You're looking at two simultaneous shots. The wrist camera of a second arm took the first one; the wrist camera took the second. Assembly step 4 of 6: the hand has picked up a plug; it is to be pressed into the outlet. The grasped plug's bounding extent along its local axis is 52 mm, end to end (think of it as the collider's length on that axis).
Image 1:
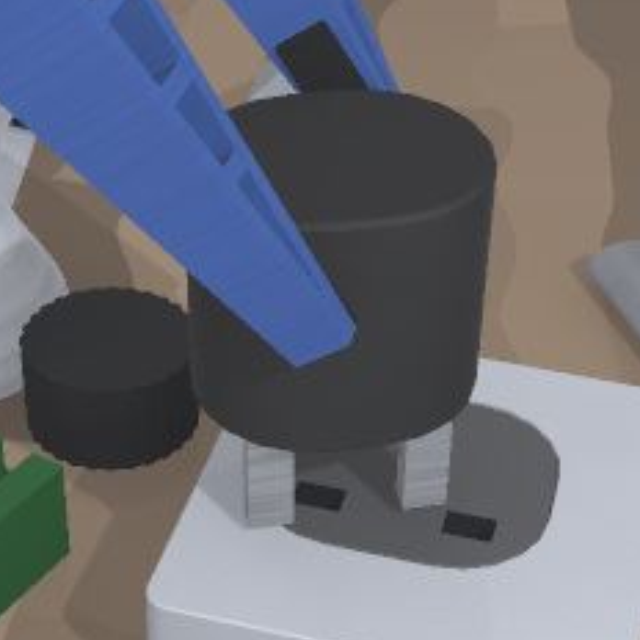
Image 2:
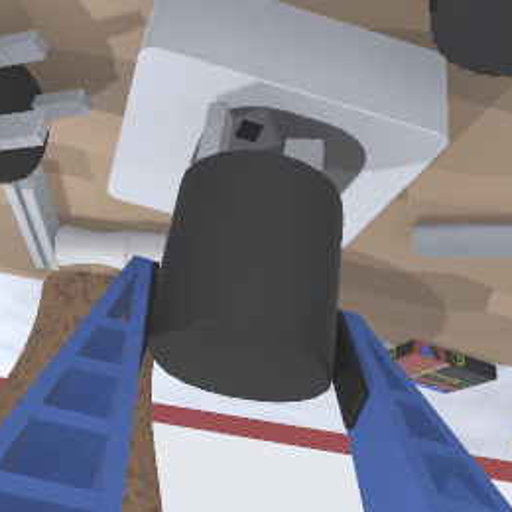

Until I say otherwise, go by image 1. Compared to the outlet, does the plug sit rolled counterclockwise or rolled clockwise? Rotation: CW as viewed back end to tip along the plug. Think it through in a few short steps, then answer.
Across its tip, its midline runs from x=235, y=478 to x=425, y=455
Matched to the outlet, that would run from x=238, y=450 to x=426, y=483
So it's rolled about 26° counterclockwise
Answer: counterclockwise
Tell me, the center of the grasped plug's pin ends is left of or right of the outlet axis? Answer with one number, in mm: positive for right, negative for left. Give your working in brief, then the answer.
Tip at x=331, y=466, outlet at x=407, y=469
Gap along the axis ≈ 1.0 mm
Pushed straight in, it lands at x=330, y=472
Its miss has a component of 76.3 px left
Scale that way ≈ 6.84 px/mm
Offset = 76.3 / 6.84 = 11.2 mm
Answer: -11.2
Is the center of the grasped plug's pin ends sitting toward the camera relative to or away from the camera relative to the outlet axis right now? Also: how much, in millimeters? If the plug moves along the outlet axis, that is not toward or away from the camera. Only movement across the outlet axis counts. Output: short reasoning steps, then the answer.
Image 1: tip at x=331, y=466, outlet at x=407, y=469
Image 2: tip at x=272, y=142, outlet at x=273, y=166
Let g be the gap along the axis, d the offset away from image 1's camera, and s the offset to the right in image 1
s ≈ -11.2 mm
In image 1 it looks -0.6 mm out along the axis: 0.77 g + 0.64 d + 0.02 s = -0.6
In image 2 it looks -1.1 mm across the axis (right is positive): 1.0 d - 0.06 s = -1.1
Solving: g = 1.0 mm, d = -1.8 mm
Answer: toward, 1.8 mm
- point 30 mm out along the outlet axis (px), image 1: x=424, y=300
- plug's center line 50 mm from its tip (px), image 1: x=338, y=163
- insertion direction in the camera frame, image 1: [-0.03, 0.75, 0.66]
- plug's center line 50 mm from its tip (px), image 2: x=238, y=359
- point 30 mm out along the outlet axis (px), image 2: x=256, y=282
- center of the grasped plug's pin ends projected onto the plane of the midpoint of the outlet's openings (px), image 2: x=272, y=139
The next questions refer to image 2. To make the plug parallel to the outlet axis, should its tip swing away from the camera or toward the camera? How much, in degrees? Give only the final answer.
toward, 1°
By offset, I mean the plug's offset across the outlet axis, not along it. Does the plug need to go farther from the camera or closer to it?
Farther from the camera, by 11.3 mm.
